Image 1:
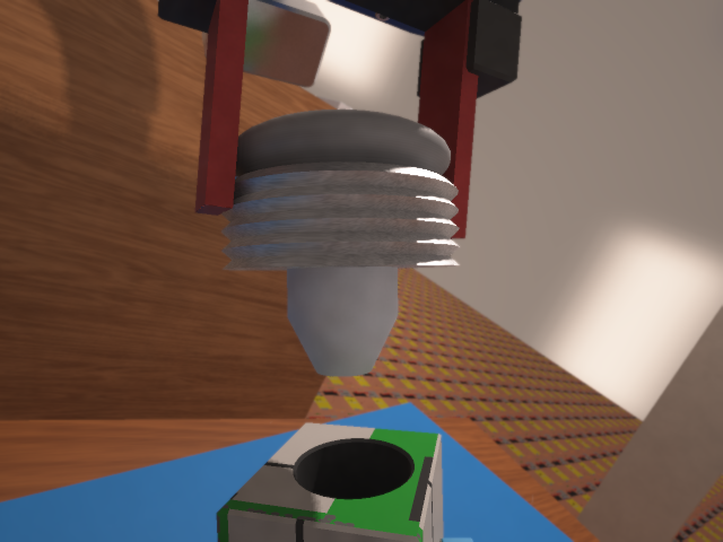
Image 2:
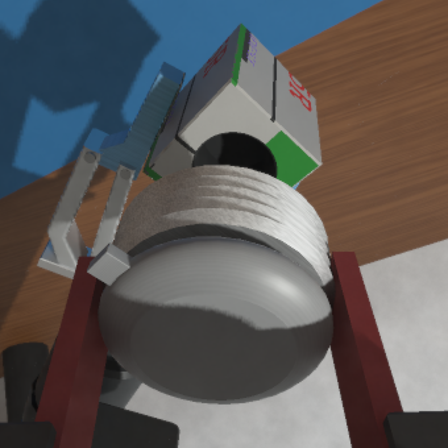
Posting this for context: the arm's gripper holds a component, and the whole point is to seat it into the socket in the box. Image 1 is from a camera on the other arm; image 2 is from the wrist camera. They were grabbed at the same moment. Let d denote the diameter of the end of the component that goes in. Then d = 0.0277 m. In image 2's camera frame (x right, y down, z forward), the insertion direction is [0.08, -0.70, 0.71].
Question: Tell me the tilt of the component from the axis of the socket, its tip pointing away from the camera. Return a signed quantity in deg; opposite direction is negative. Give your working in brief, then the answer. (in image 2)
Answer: If it were straight, the component would be seen about 37° from end-on
It's seen about 34° from end-on
Its rear end leans 37 - 34 = 3° toward the camera, so its tip points away from the camera
=> +3

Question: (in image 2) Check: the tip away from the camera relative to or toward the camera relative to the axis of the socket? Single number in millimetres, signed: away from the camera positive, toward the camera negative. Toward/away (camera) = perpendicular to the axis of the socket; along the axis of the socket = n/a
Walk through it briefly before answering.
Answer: Image 2: tip at [226, 205], socket at [234, 171]
Image 1: tip at [344, 370], socket at [353, 464]
Let g be the gap along the axis, d the offset away from image 2's camera, and s the offset to the right in image 2
s ≈ -1.0 mm
In image 2 it looks 10.7 mm out along the axis: 0.54 g + 0.84 d = 10.7
In image 1 it looks 21.7 mm out along the axis: 0.89 g - 0.43 d + 0.15 s = 21.7
Solving: g = 23.4 mm, d = -2.3 mm
=> -2.3

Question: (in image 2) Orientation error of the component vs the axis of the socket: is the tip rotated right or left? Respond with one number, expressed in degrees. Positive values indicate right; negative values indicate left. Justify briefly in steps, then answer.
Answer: Tip at [226, 205]
50 mm back along its center line: [215, 324]
If it were straight, that would be at [209, 329]
The difference has a component of 5.8 px right
At about 4.17 px/mm, that's 5.8 / 4.17 = 1.4 mm
Its rear end leans asin(1.4 / 50) = 2° that way, so its tip points left
=> -2

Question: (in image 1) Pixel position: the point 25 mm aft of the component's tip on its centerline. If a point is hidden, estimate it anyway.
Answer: [342, 271]

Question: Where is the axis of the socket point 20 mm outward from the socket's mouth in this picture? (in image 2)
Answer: [229, 205]

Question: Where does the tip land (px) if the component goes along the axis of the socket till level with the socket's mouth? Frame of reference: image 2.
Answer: [232, 165]

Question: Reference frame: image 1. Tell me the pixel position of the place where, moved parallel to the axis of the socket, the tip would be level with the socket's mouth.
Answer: [346, 461]
